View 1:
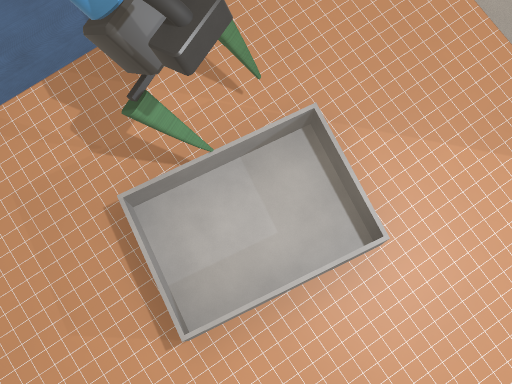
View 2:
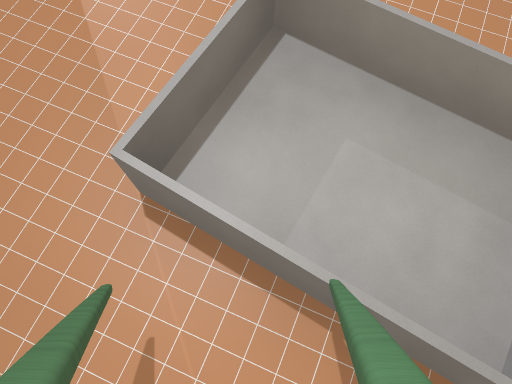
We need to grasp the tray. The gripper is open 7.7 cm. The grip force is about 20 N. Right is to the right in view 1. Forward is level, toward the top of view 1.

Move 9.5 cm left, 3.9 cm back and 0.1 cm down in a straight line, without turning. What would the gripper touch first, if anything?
Nothing
